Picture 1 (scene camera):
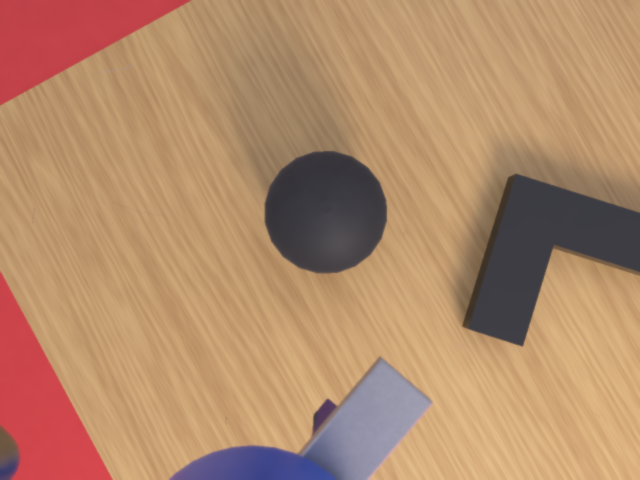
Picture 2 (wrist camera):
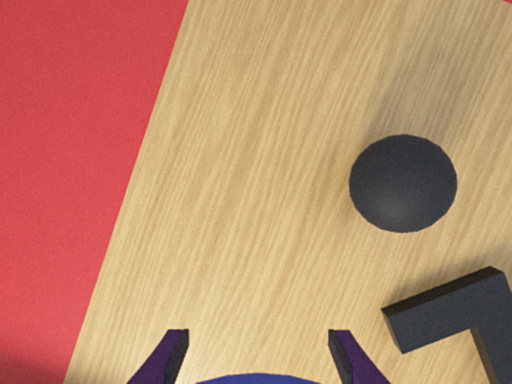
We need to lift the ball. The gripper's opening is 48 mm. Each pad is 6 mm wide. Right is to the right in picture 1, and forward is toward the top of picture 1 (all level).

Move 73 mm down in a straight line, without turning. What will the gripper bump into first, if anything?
Nothing
